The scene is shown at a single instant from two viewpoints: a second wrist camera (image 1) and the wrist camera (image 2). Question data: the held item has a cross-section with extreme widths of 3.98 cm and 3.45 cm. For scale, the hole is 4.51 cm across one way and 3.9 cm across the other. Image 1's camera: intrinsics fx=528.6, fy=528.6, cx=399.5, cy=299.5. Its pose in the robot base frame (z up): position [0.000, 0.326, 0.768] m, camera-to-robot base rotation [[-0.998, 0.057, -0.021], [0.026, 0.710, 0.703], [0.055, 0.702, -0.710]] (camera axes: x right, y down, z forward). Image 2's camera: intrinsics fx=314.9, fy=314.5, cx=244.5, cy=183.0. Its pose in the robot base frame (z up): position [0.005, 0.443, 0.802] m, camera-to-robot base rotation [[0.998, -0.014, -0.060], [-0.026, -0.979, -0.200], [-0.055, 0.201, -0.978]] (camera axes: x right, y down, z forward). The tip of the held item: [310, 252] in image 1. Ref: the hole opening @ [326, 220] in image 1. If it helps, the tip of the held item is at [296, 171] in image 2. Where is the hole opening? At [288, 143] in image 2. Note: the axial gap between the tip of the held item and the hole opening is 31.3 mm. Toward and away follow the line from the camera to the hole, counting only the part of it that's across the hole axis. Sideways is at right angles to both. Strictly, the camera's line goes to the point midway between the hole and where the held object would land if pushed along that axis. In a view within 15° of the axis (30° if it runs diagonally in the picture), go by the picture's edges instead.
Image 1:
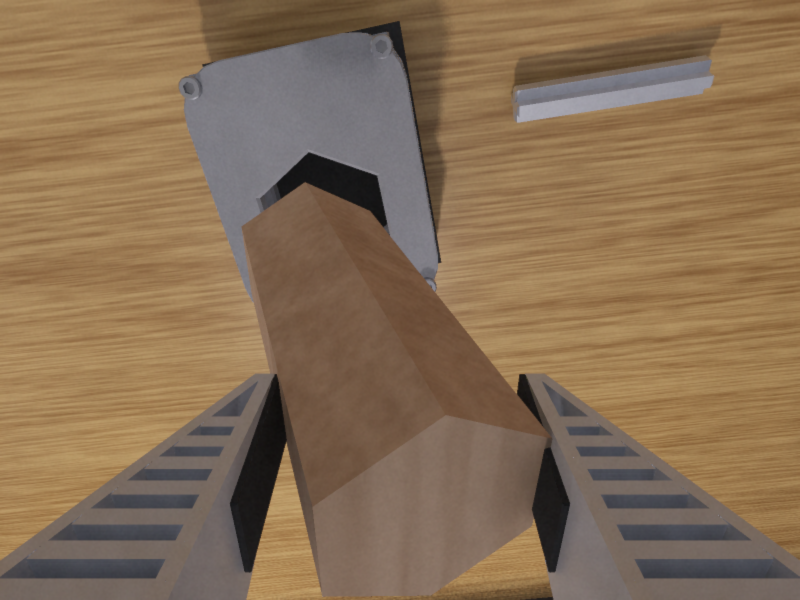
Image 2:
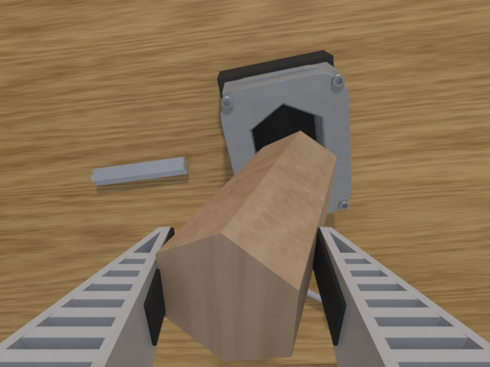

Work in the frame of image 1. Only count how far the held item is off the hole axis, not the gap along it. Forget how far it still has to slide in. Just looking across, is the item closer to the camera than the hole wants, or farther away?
closer

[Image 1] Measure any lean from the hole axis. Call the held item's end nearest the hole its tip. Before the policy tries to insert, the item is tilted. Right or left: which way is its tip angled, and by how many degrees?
Left, 21 degrees

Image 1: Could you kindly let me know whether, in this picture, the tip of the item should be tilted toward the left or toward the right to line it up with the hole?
The tip should be tilted toward the right.

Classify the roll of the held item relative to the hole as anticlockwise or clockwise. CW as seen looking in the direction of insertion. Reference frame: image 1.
clockwise

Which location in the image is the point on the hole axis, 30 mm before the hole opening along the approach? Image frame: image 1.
[312, 254]

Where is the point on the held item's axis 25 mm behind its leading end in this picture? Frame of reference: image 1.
[332, 296]

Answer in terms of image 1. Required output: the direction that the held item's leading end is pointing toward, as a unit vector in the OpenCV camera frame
[-0.34, -0.50, 0.80]

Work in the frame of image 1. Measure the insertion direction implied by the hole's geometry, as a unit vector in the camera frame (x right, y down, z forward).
[0.01, -0.45, 0.90]

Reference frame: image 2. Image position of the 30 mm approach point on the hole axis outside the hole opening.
[296, 168]

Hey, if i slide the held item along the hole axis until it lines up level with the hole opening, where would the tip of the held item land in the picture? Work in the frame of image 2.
[288, 145]

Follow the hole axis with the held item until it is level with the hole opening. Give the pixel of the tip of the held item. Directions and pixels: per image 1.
[325, 217]
